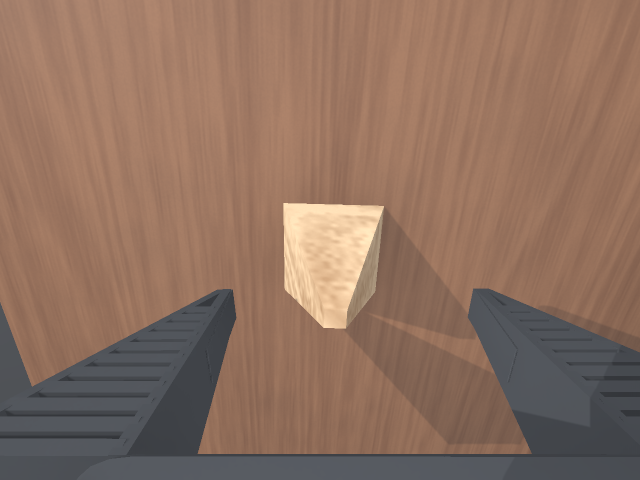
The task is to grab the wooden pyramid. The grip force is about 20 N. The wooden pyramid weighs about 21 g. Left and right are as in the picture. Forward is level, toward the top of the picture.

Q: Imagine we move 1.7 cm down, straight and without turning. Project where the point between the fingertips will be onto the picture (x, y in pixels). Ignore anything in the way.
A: (349, 279)

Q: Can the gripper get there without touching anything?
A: Yes.
